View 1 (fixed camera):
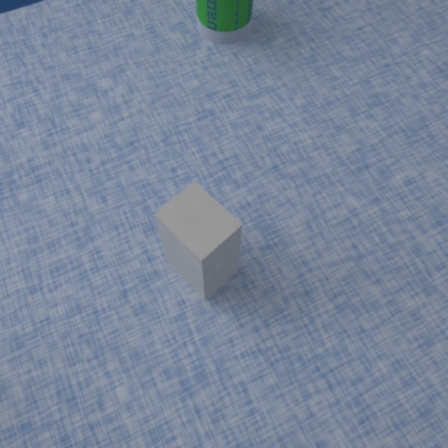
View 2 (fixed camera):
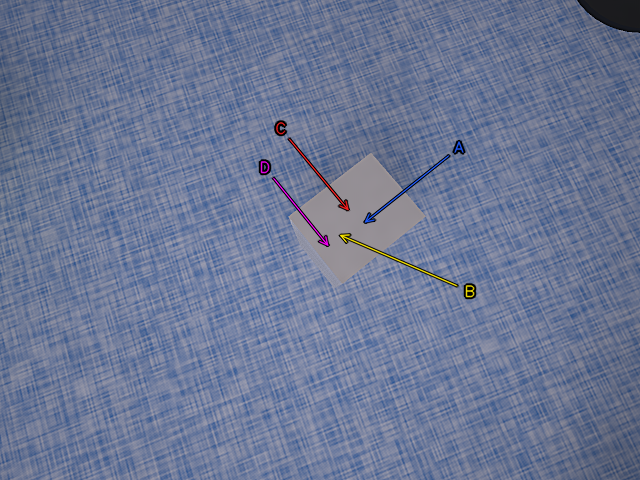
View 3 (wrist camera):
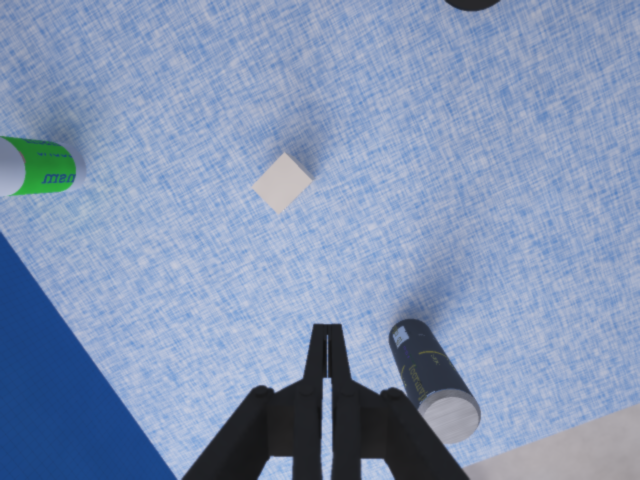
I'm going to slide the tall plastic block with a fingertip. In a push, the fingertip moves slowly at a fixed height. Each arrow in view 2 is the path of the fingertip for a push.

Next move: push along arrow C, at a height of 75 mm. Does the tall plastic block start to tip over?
Yes.
